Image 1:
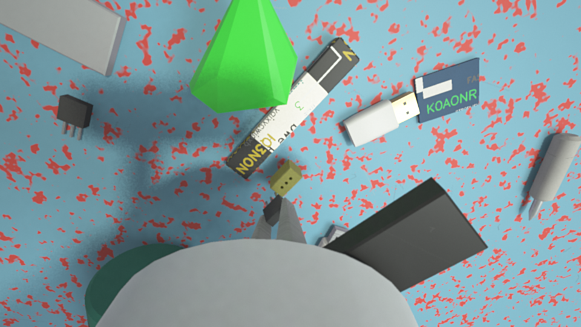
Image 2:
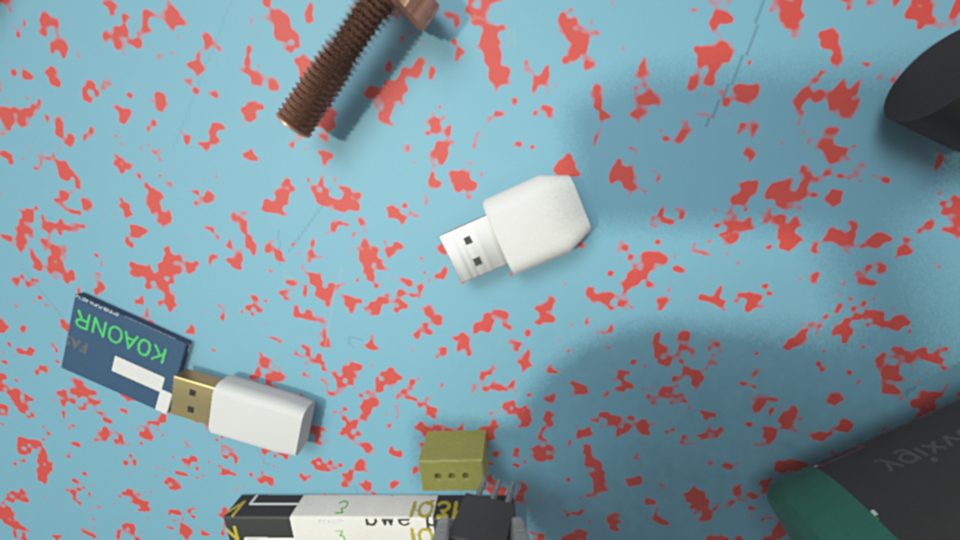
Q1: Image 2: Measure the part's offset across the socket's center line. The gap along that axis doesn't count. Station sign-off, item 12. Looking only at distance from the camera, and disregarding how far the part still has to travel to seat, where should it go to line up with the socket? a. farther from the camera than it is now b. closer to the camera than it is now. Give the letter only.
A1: a
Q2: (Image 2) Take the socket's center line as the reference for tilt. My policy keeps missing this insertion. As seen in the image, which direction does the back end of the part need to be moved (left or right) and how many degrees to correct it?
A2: Right, 12 degrees
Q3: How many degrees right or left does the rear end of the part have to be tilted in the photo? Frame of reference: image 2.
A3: 12° right.
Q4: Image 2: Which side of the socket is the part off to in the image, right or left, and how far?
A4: Right, 11.6 mm
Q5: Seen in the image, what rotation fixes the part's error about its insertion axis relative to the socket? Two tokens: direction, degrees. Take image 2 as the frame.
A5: anticlockwise 5
